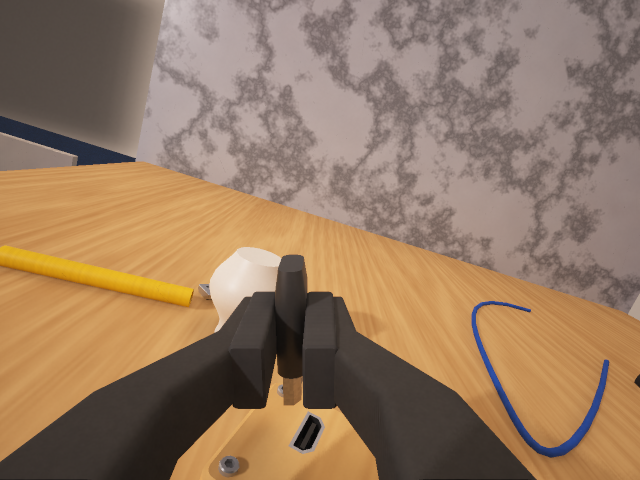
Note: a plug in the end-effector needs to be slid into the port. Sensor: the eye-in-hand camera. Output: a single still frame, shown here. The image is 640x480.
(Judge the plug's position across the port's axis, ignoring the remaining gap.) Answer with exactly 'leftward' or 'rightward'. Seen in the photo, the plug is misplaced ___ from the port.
leftward
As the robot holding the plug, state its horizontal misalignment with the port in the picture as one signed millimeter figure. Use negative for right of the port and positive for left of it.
+8.3 mm
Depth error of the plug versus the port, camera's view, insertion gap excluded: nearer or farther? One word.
nearer
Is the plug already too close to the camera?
Yes
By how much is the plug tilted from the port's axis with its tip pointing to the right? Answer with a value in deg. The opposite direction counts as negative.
17
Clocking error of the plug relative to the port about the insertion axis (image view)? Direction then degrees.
CCW 19 deg
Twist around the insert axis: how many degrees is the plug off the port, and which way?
19°, counterclockwise
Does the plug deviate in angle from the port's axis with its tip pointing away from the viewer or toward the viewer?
Away
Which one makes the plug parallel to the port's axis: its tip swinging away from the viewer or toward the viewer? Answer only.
Toward
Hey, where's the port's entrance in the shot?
[309, 433]
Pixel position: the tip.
[294, 388]
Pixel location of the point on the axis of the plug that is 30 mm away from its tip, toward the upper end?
[292, 287]
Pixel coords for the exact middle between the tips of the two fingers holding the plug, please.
[293, 316]
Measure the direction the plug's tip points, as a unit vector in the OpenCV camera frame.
[0.00, 0.97, 0.25]
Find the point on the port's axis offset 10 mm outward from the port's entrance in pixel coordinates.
[319, 405]
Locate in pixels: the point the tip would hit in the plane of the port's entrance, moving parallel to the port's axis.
[278, 433]
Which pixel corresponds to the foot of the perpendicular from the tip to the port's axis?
[325, 389]
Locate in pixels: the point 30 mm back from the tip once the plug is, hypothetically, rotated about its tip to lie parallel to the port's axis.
[327, 292]
